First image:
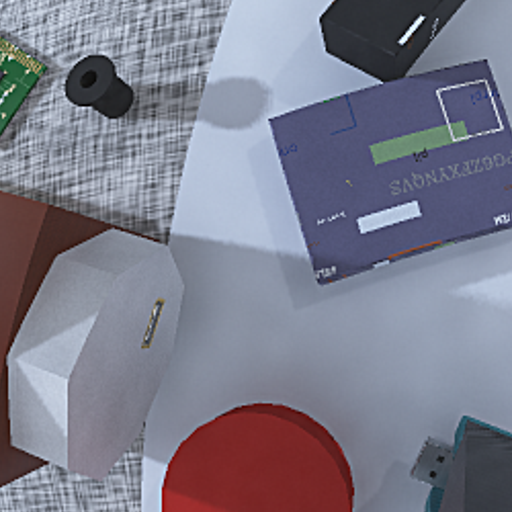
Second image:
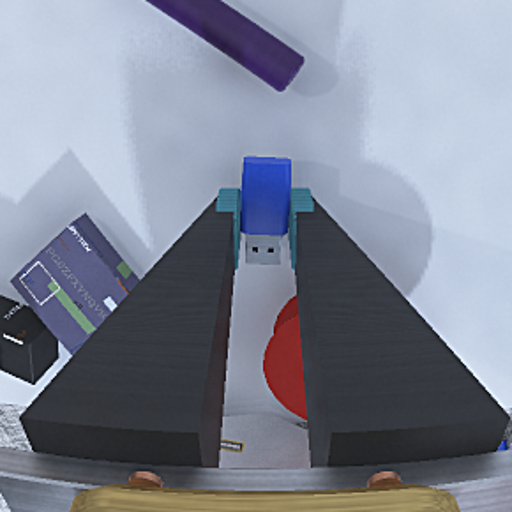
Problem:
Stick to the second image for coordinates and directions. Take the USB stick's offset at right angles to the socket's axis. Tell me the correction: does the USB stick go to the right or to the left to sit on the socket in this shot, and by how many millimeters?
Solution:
To the left, 13.9 millimeters
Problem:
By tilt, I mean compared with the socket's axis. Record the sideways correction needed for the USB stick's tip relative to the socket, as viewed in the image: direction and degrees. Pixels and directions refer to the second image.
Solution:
Right, 2°
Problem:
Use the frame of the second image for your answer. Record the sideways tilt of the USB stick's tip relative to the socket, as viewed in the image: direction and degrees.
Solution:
Left, 2°
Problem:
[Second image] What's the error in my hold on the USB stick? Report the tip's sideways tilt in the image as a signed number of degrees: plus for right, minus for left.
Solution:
-2°
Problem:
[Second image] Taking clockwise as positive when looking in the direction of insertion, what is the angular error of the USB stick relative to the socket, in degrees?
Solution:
-12°
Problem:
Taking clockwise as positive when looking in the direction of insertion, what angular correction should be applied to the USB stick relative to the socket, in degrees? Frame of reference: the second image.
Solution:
12°
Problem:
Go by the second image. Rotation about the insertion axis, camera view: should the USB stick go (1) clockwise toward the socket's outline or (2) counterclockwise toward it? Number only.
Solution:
1
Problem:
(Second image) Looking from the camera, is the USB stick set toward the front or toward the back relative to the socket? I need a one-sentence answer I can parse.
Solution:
It is set toward the back.
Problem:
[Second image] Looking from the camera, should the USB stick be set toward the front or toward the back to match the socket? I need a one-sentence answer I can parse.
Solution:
It should be set toward the front.
